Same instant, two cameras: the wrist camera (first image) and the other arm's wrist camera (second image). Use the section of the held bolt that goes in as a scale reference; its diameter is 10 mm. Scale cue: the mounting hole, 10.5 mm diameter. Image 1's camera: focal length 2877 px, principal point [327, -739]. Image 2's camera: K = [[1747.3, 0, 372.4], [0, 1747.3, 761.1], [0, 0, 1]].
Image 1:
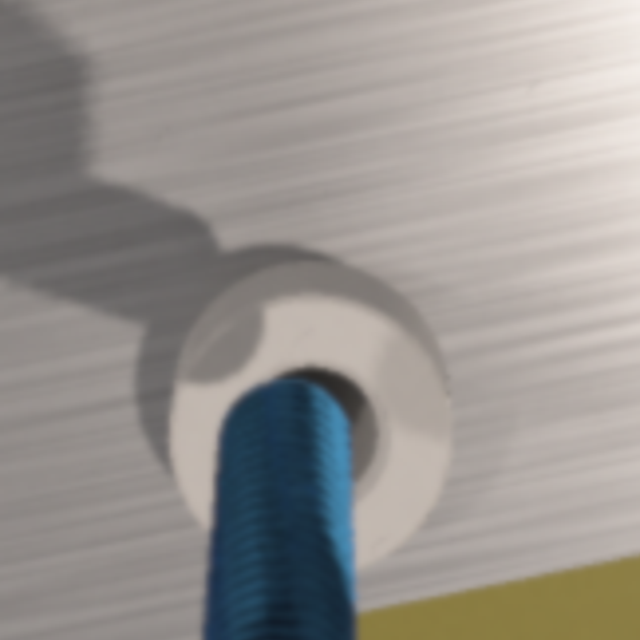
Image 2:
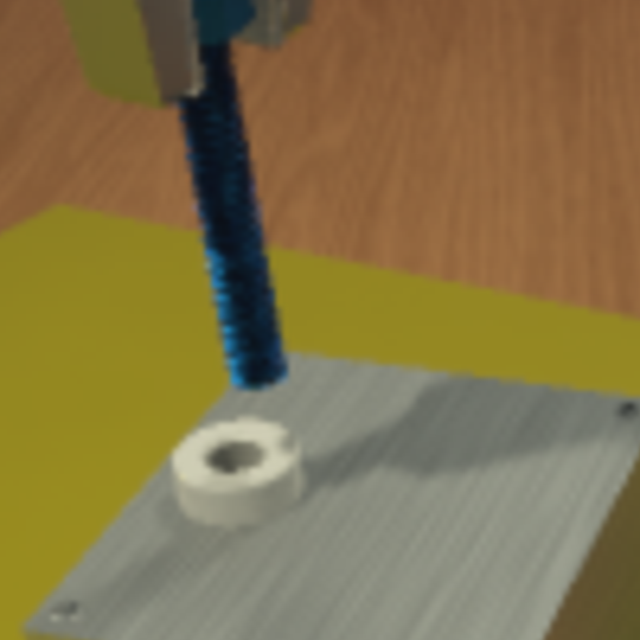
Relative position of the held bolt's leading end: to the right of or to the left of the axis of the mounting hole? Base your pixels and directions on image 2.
right
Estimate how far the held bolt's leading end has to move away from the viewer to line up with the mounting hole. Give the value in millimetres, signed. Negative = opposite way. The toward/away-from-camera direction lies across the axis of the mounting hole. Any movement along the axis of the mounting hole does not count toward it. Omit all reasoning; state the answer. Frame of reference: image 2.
2.6
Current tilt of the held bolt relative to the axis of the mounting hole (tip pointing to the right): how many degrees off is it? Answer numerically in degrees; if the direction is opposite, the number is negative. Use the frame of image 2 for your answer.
2
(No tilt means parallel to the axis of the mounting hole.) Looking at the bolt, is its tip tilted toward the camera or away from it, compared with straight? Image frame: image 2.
toward
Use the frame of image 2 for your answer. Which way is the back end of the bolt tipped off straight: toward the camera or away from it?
The back end is tipped away from the camera.
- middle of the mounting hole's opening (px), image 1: [311, 438]
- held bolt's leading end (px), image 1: [284, 441]
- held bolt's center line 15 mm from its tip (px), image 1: [281, 545]
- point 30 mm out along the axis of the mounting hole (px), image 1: [309, 624]
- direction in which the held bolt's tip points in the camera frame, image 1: [0.00, -0.06, 1.00]
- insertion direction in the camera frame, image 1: [0.00, -0.01, 1.00]
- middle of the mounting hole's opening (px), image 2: [235, 452]
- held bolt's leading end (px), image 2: [259, 377]
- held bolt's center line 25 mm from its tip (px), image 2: [232, 233]
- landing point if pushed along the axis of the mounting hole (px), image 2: [270, 455]
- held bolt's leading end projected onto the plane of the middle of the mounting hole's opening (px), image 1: [286, 359]
